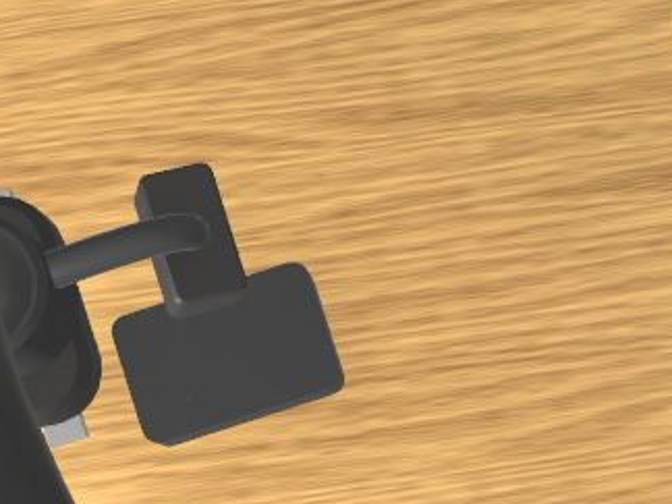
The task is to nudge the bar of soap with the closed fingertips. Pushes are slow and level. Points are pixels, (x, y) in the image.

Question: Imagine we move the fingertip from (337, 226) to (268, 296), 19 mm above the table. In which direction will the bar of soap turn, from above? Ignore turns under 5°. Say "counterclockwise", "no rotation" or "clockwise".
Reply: no rotation
